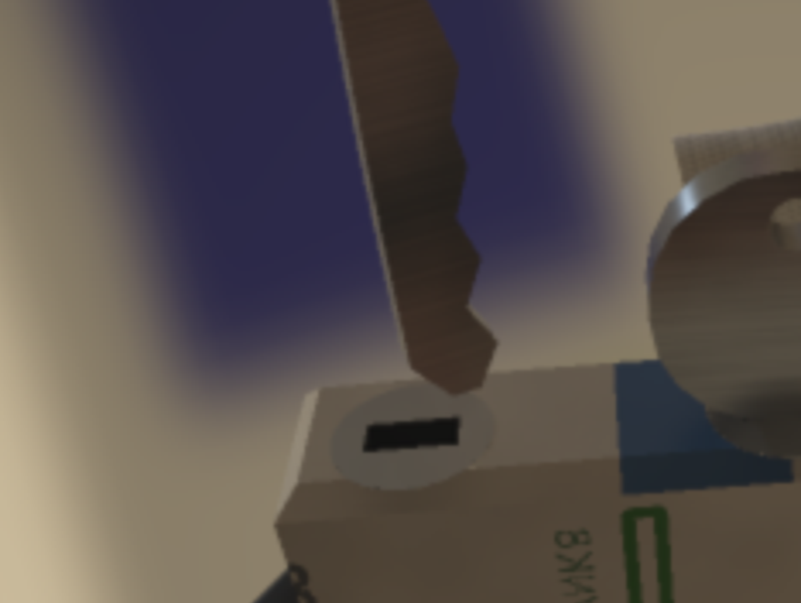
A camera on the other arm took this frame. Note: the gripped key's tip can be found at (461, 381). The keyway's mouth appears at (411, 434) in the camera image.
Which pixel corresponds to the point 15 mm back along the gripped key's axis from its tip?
(422, 176)
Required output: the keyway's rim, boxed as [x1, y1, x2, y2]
[362, 416, 460, 453]
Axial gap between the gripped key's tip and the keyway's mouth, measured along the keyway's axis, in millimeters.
8.6 mm
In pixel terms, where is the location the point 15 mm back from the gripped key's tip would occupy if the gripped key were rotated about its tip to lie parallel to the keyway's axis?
(430, 176)
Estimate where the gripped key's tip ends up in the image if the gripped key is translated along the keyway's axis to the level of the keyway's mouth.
(479, 481)
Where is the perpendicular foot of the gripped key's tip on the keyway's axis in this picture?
(392, 337)
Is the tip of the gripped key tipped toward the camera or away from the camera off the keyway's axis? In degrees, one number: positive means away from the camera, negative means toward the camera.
-1
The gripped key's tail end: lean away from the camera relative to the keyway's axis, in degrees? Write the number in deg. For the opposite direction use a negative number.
1
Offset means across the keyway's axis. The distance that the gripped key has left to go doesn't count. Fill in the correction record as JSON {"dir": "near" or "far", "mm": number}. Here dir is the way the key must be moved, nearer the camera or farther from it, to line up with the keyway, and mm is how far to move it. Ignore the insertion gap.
{"dir": "far", "mm": 7.0}
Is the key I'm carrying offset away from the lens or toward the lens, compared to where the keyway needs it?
It's offset toward the lens.
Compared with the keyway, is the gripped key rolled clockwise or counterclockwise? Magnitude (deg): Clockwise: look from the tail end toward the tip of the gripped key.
20 degrees counterclockwise
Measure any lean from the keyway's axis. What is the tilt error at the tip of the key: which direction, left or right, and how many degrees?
Right, 2°
